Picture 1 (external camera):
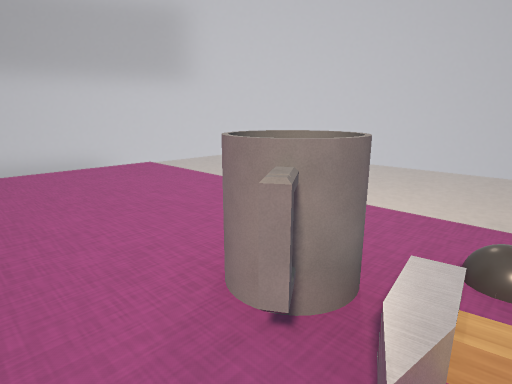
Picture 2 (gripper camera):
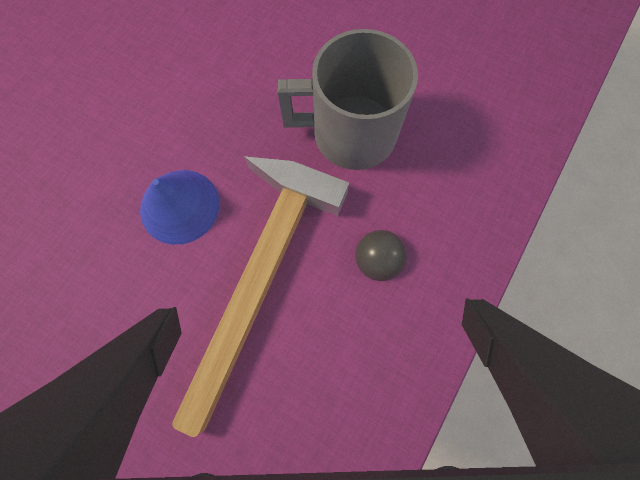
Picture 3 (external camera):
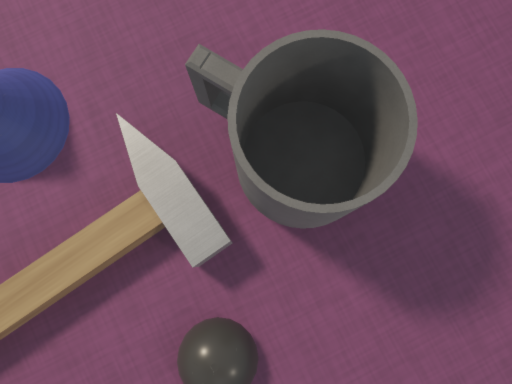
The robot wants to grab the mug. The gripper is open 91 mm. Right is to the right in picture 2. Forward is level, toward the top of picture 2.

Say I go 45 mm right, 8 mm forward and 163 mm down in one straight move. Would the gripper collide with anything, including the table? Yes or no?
No
